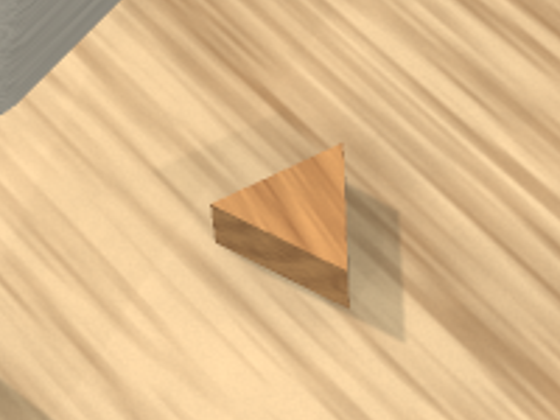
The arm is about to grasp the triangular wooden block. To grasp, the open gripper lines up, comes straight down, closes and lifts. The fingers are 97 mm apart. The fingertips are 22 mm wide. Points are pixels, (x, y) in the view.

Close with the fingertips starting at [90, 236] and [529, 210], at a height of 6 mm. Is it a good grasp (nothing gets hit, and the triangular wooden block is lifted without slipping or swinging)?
Yes
